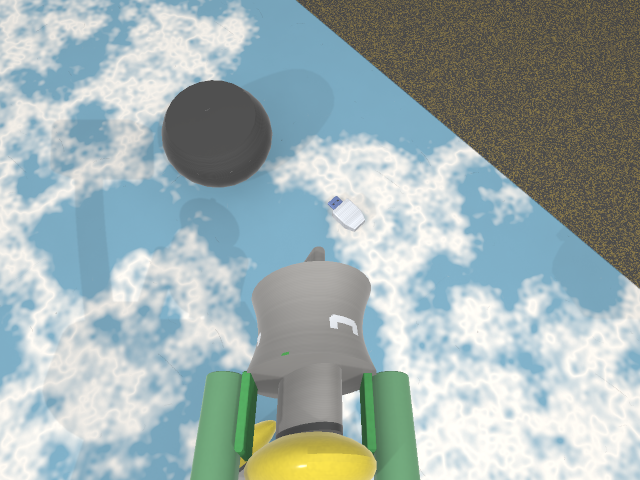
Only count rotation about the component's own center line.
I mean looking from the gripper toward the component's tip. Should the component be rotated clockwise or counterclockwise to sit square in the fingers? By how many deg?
Counterclockwise, 21 deg
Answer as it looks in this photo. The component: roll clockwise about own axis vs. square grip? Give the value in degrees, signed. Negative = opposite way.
21
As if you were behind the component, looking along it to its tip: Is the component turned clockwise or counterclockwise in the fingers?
Clockwise
